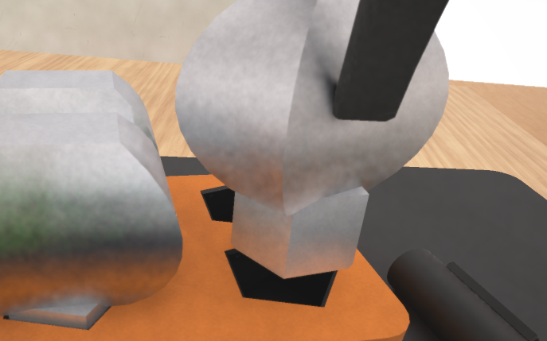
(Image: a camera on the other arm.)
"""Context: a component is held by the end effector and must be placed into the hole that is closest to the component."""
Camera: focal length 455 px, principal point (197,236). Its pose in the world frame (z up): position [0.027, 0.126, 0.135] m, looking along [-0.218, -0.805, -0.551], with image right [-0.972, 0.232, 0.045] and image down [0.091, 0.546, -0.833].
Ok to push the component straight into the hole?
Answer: No. Tilt the component's top 6° nearer to the camera, pivoting on its tip. Twist it 26° clockwise, as seen from its top. Move the component 1.5 mm to the left and 2.6 mm further from the camera. Then guide it straight in.

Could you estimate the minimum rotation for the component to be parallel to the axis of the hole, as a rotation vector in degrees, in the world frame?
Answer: [-6, 1, 0]

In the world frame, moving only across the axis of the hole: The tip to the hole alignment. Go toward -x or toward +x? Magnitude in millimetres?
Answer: 0.0 mm
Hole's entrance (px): (281,268)
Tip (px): (291,249)
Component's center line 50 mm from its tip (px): (324,39)
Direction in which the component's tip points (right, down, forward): [-0.04, 0.89, 0.46]
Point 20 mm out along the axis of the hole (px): (293,205)
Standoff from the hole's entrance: 8.6 mm
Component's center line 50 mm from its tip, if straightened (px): (331,42)
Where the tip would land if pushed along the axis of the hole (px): (286,275)
